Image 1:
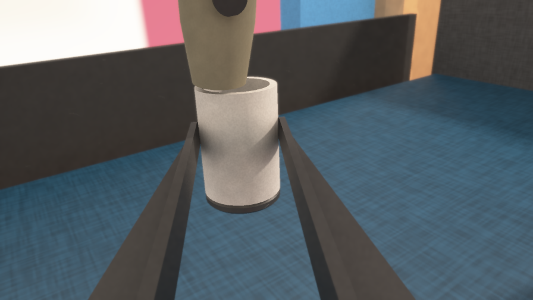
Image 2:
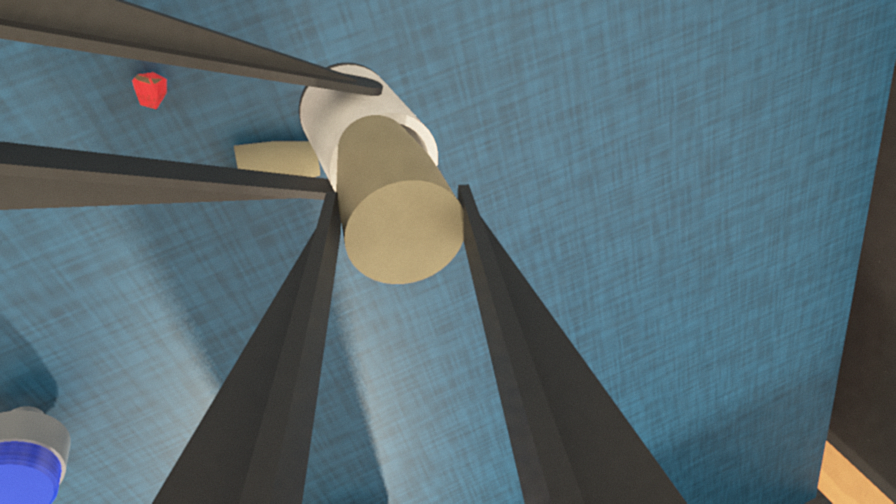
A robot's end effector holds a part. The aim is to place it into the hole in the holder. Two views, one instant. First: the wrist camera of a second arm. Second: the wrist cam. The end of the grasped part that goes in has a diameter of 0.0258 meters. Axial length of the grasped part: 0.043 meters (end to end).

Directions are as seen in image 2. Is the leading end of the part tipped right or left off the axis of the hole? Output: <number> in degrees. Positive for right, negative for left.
6
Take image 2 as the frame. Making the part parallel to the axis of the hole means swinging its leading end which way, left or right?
left
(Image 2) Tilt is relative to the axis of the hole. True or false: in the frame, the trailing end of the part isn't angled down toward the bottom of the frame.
False
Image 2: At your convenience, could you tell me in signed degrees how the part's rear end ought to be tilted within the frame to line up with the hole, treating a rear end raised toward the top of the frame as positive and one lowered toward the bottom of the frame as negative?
+2°
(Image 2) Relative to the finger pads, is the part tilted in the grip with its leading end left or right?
left
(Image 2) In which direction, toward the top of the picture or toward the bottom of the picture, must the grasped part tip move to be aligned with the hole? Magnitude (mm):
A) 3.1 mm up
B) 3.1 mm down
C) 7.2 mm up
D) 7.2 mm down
D
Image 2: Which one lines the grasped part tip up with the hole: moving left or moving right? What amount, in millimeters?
right, 3.6 mm
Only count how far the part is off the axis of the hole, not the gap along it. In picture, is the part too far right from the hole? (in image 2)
No
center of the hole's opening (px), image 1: (235, 84)
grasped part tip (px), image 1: (219, 81)
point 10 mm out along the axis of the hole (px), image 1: (234, 58)
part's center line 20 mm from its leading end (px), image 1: (218, 25)
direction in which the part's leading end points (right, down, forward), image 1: [-0.03, 0.89, 0.45]
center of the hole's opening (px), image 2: (385, 166)
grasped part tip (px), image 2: (373, 148)
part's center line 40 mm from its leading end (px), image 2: (403, 227)
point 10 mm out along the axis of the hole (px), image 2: (396, 181)
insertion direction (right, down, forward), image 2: [-0.36, -0.51, 0.78]
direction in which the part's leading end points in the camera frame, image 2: [-0.26, -0.56, 0.79]
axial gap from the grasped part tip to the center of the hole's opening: 2.6 mm
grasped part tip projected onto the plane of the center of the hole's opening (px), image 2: (371, 145)
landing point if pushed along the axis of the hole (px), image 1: (219, 88)
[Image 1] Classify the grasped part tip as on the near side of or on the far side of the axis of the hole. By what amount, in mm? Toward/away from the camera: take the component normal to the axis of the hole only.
near side, 5.2 mm
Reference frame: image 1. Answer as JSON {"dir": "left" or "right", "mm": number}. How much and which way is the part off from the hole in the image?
{"dir": "left", "mm": 6.1}
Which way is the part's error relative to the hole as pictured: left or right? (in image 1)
Left
